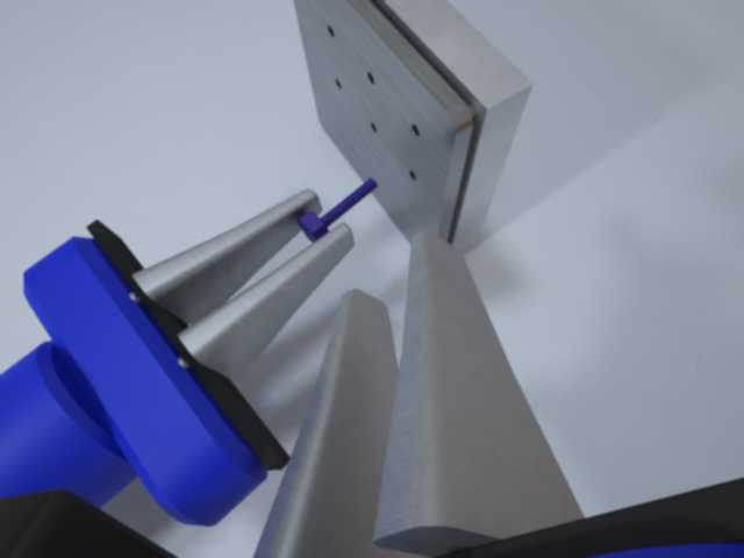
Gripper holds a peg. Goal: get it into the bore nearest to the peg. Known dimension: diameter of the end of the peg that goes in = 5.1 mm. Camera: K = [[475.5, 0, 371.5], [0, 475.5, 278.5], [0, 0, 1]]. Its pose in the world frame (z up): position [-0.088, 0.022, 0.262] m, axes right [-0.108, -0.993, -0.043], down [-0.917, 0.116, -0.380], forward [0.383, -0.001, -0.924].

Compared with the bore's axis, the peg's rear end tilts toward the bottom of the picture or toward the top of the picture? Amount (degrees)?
9° down
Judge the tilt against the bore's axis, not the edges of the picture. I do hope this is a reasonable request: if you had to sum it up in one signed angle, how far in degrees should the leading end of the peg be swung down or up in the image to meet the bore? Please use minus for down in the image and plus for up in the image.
-9°
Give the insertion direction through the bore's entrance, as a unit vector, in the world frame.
[0.44, -0.90, 0.00]
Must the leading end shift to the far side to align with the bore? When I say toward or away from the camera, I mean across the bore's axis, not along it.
Yes
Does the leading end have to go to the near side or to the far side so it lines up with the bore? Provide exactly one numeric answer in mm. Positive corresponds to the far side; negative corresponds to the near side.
9.1
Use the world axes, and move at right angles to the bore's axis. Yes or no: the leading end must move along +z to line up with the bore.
No
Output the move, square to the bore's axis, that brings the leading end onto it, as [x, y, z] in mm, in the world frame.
[-0.6, -0.3, -10.8]
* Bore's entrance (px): (412, 175)
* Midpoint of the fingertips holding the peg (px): (333, 215)
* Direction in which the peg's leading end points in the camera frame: [0.74, -0.64, 0.20]
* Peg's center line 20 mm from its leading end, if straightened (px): (335, 204)
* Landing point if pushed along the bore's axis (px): (412, 160)
